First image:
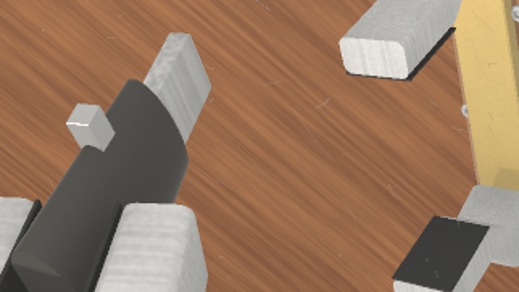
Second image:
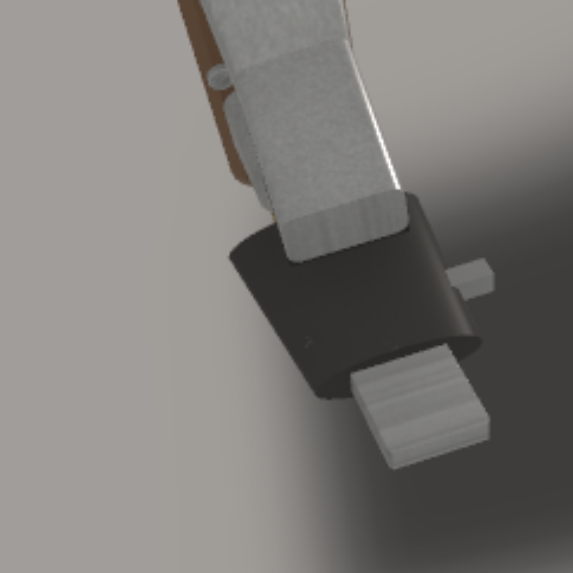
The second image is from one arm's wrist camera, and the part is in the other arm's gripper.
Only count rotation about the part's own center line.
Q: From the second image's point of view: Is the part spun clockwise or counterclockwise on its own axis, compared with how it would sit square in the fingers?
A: Clockwise
